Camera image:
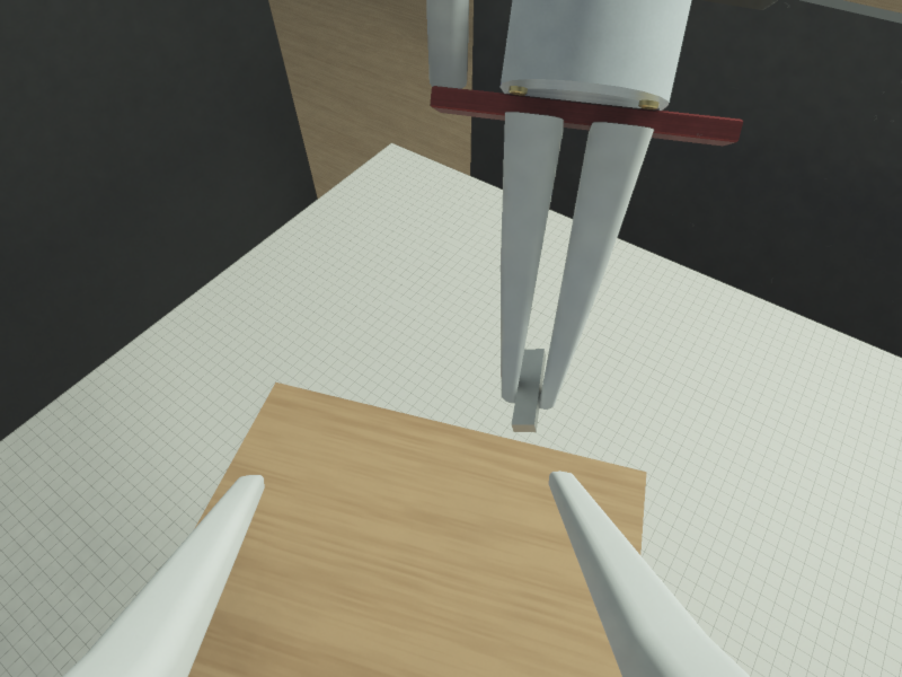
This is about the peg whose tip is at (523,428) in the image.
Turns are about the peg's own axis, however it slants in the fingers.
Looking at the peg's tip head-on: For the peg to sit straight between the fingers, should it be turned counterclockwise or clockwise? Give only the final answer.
Clockwise

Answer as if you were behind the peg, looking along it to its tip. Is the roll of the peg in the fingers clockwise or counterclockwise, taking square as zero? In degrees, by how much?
Clockwise, 16°

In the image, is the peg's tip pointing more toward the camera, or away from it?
Toward

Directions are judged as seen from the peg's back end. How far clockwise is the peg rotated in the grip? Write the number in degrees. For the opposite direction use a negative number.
16

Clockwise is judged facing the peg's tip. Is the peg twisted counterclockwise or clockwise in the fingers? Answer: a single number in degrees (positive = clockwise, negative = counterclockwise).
-16
